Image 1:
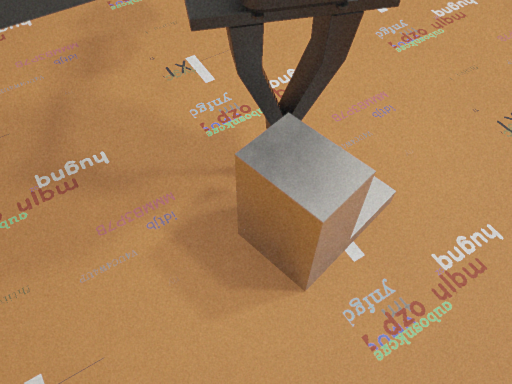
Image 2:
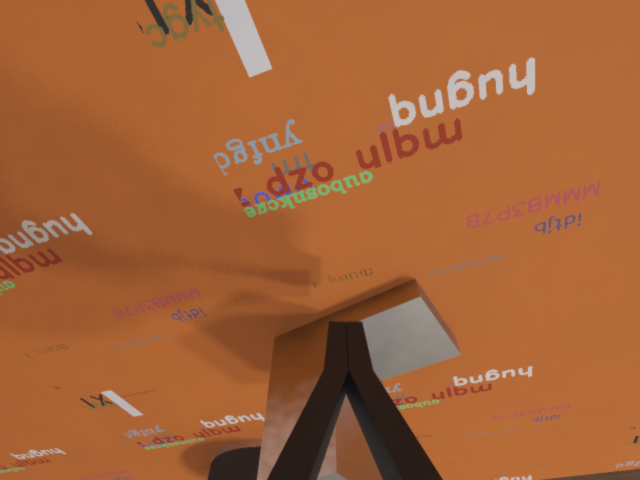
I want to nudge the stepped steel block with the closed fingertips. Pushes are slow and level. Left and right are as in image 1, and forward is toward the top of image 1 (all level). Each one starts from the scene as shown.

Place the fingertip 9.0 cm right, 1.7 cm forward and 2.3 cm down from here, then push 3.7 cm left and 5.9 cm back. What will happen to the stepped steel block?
It slides, and turns clockwise by about 20° (seen from above).

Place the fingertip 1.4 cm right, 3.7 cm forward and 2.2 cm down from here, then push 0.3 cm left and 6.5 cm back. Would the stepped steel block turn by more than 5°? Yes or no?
Yes

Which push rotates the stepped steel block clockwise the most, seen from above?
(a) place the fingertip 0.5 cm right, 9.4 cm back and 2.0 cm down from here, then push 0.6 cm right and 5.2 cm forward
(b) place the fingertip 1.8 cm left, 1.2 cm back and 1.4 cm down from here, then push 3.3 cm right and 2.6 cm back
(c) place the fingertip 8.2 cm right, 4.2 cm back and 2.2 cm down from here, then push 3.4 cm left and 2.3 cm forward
(b)

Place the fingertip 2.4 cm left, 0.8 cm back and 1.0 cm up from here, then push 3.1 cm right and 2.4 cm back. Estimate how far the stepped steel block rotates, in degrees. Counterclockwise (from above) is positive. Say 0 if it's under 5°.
-27

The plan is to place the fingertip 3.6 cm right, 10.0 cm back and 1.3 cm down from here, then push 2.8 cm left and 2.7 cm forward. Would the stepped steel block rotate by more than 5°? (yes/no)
yes

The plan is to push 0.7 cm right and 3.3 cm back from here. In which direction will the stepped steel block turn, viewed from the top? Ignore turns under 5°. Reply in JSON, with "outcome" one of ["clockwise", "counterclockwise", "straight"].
{"outcome": "counterclockwise"}

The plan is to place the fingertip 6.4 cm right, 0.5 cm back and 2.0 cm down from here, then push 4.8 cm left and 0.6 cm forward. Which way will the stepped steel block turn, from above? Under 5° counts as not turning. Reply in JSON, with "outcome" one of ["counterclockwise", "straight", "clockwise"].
{"outcome": "counterclockwise"}
